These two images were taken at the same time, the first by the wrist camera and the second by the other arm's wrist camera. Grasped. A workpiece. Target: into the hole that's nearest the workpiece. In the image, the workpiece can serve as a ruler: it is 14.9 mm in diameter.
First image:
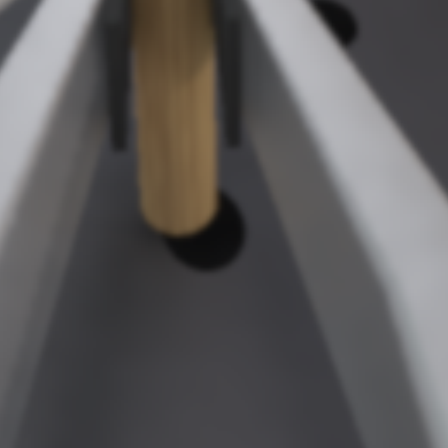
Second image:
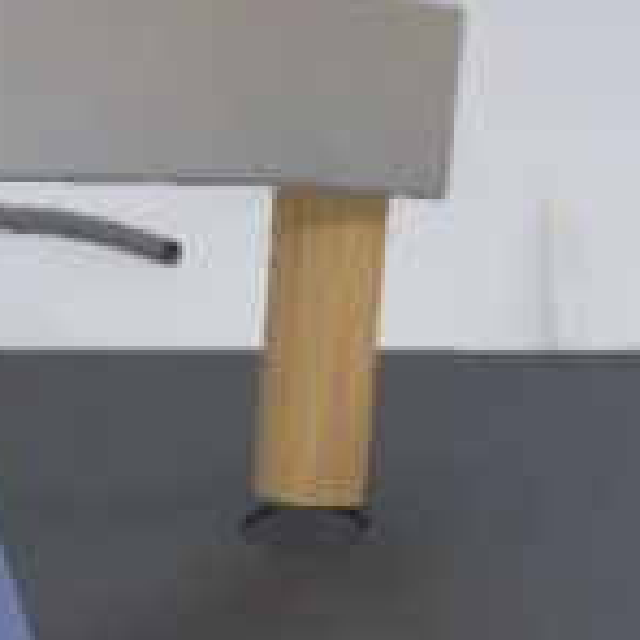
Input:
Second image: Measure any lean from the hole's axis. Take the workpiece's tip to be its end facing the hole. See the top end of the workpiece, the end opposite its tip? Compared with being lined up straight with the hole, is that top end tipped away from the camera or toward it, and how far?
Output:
Away from the camera, 12 degrees.
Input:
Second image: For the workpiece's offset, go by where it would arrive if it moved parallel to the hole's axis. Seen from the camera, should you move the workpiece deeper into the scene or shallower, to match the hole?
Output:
Shallower
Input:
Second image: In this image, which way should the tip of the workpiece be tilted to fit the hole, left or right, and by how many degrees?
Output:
Right, 7 degrees
